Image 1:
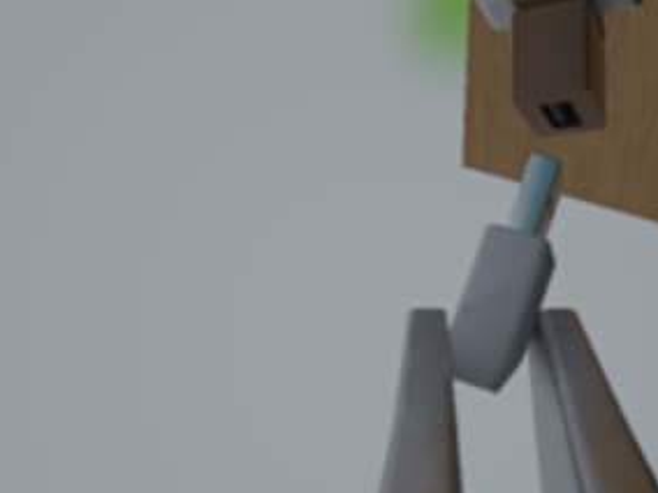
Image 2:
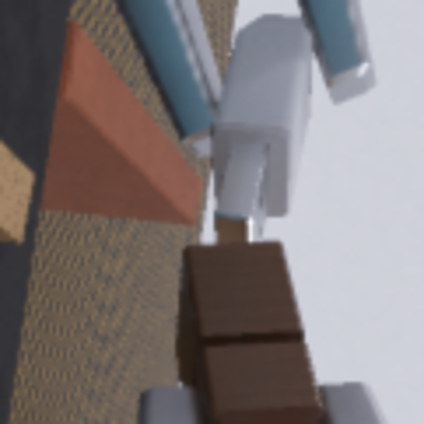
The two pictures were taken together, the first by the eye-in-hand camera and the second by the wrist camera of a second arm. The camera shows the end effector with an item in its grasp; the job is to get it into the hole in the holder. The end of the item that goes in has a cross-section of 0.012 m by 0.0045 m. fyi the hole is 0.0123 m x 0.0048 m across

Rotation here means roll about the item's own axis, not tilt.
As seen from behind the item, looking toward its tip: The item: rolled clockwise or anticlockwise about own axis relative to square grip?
Anticlockwise
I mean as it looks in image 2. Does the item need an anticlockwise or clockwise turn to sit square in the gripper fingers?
Anticlockwise
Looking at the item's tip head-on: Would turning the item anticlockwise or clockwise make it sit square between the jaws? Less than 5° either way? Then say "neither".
Anticlockwise
